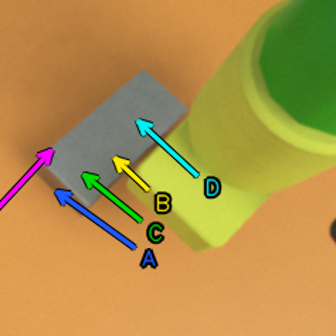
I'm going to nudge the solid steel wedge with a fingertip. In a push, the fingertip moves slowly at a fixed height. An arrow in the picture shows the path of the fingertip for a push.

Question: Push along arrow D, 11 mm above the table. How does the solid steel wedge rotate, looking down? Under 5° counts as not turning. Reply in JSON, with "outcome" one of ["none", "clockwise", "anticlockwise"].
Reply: {"outcome": "anticlockwise"}
